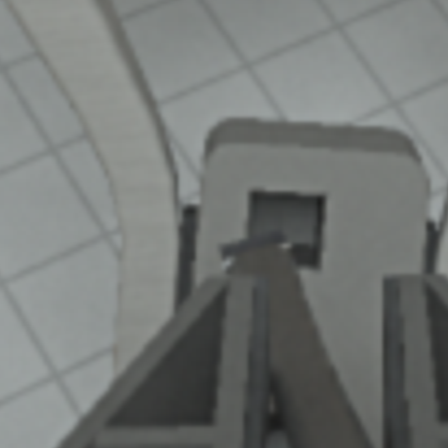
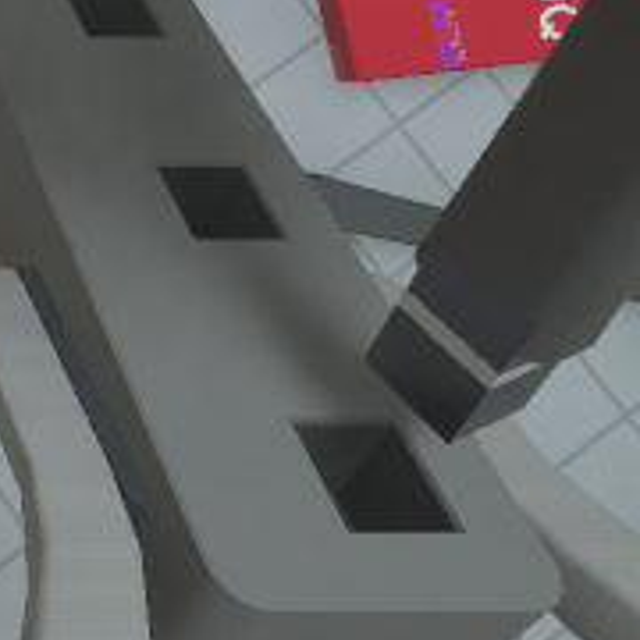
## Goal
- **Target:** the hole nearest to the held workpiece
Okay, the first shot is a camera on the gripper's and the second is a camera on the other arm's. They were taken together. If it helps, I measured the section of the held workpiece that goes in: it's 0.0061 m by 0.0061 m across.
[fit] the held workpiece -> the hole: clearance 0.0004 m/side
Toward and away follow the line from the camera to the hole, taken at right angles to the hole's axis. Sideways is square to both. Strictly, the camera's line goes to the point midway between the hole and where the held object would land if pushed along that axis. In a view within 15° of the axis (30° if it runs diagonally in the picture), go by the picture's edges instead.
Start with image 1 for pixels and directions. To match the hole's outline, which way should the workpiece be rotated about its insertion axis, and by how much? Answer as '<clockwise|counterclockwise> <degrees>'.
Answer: clockwise 19

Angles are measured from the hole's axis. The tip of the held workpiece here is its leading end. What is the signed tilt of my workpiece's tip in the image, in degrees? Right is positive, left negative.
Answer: -5°

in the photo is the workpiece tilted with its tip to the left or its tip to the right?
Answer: left

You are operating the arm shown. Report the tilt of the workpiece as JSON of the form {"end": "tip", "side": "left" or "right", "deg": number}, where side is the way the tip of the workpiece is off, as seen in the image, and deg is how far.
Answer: {"end": "tip", "side": "left", "deg": 5}

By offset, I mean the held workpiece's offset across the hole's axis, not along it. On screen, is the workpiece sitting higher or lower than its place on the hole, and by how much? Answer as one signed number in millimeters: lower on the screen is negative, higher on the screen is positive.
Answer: -2.0 mm

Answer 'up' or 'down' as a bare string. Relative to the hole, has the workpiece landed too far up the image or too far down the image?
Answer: down

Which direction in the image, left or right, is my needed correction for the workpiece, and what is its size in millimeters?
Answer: Right, 2.8 mm

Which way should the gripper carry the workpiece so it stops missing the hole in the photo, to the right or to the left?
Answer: It should carry it to the right.

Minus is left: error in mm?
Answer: -2.8 mm

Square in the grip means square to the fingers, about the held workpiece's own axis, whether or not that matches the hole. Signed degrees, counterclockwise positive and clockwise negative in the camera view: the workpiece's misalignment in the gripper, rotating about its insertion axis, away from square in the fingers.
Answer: 14°

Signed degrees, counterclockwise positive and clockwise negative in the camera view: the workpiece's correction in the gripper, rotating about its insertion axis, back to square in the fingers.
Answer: -14°

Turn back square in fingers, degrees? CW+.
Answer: +14°
